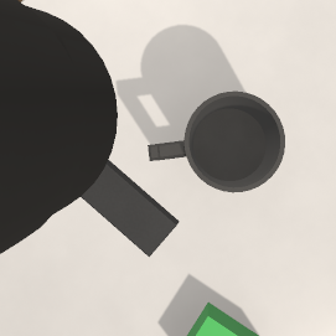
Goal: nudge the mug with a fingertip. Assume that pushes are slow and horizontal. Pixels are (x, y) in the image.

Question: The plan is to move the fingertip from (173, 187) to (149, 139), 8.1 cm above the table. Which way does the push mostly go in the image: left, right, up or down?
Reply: up

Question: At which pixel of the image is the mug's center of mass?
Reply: (223, 144)

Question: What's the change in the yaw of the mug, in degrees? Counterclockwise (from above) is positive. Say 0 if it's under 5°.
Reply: -22
